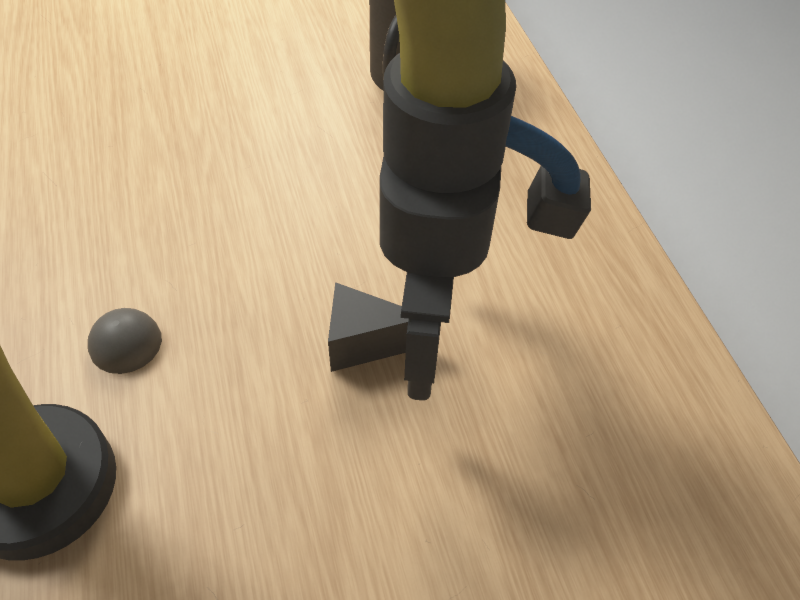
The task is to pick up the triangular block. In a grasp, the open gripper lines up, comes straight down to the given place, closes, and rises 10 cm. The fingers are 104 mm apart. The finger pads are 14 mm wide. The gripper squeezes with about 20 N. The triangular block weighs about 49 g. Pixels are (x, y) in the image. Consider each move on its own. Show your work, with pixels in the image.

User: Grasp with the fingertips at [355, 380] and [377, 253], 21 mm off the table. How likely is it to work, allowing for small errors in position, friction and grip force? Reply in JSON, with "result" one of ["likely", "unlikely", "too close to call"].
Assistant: Way in: clear.
The fingers overlap it by 16 mm from their tips.
Width at the pads: 32 mm
Once gripped, the pads press on it about 20° from head-on.
Weight: about 49 g
Center of mass: [364, 328], 0 mm horizontally from the middle of where it's gripped
The pads can hold that.
Answer: {"result": "likely"}

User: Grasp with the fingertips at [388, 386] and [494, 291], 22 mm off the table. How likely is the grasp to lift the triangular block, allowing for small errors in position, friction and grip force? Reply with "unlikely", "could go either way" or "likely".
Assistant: Way in: clear.
Between the pads: nothing. They close 4 mm to the side of it.
Answer: unlikely

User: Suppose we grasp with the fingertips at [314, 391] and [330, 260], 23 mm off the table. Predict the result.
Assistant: Way in: clear.
The fingers overlap it by 13 mm from their tips.
They only catch its edge, so the first finger pushes it aside.
Answer: A finger catches its edge, and pushes it aside.
